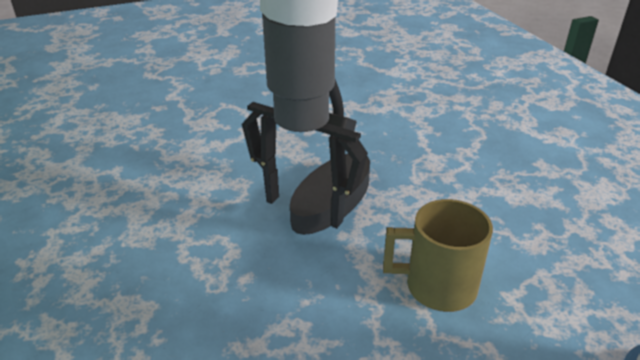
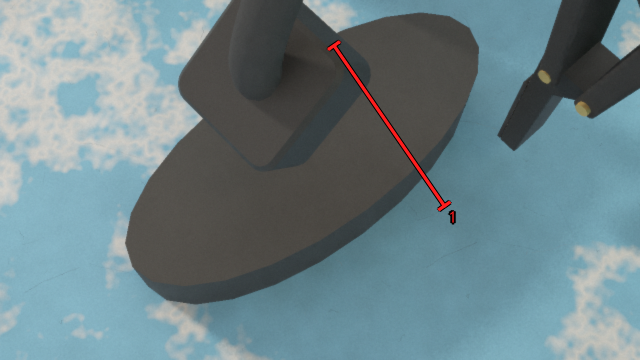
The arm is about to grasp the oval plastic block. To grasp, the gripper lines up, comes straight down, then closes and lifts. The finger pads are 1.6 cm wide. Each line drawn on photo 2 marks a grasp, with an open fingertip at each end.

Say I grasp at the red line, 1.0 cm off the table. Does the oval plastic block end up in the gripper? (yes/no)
yes

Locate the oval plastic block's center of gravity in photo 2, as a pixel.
(310, 155)
